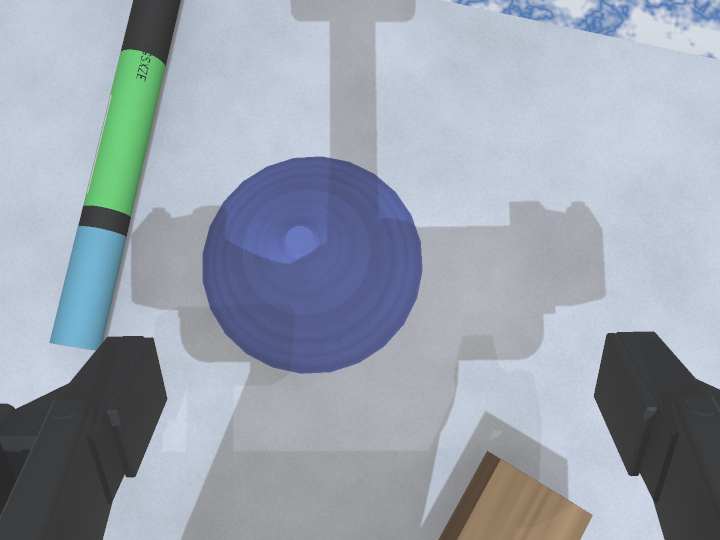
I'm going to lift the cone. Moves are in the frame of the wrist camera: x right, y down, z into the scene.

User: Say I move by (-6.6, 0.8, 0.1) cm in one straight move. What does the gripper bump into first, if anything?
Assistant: Nothing
